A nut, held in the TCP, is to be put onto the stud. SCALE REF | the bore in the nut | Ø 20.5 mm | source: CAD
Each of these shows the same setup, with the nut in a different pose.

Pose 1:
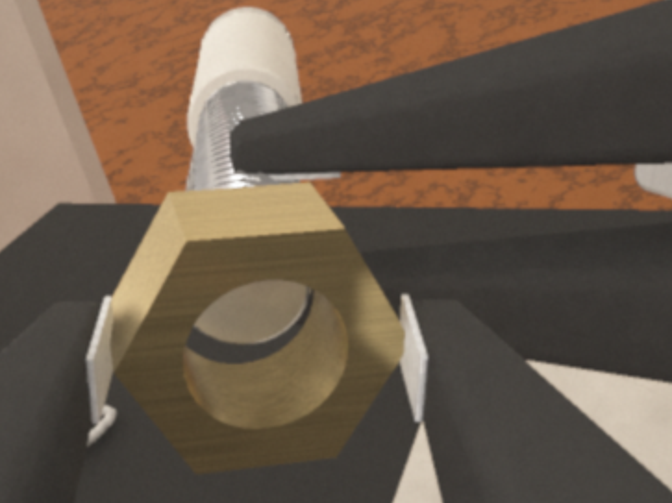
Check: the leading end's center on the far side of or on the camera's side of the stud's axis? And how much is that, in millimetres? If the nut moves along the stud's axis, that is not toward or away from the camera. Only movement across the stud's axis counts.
0.1 mm to the far side
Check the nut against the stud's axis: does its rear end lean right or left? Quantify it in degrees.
11 deg right
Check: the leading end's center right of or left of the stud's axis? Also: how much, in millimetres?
0.0 mm
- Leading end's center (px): (241, 298)
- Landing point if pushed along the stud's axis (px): (241, 286)
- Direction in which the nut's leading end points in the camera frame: [-0.21, -0.45, 0.87]

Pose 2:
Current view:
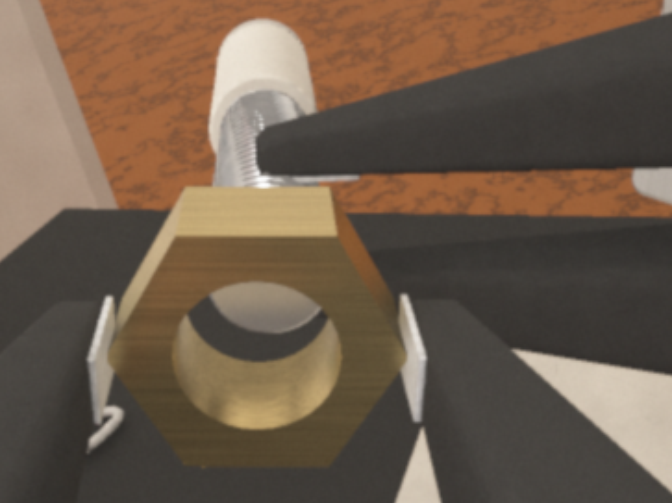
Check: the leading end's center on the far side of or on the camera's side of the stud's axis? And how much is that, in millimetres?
3.9 mm to the camera's side
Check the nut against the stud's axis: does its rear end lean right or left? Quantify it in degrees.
1 deg left
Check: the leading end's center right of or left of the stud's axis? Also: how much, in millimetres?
1.6 mm left
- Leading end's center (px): (258, 297)
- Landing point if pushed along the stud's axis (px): (257, 255)
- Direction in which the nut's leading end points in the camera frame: [0.00, -0.47, 0.89]

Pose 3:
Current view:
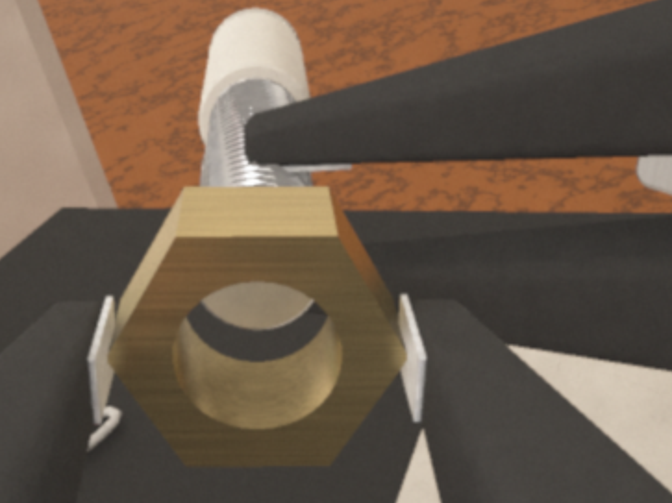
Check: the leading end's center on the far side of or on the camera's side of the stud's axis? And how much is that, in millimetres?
0.0 mm
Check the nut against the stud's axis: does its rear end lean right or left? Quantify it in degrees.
0 deg
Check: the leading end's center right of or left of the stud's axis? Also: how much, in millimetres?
0.0 mm
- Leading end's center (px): (257, 297)
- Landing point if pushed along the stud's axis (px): (256, 272)
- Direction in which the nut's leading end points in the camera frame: [-0.01, -0.47, 0.88]

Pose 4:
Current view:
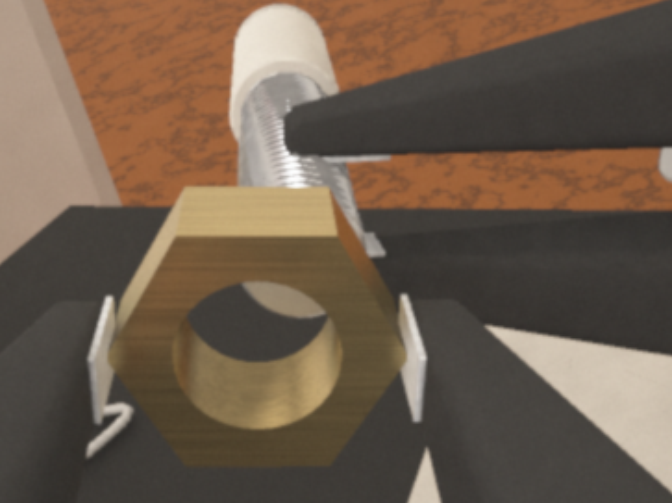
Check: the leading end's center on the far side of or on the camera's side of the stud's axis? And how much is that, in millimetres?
0.2 mm to the far side
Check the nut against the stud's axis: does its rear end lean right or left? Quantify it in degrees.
0 deg
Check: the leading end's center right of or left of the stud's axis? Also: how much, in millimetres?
6.5 mm left
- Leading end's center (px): (257, 297)
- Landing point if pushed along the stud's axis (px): (257, 265)
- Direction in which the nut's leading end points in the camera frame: [-0.01, -0.46, 0.89]
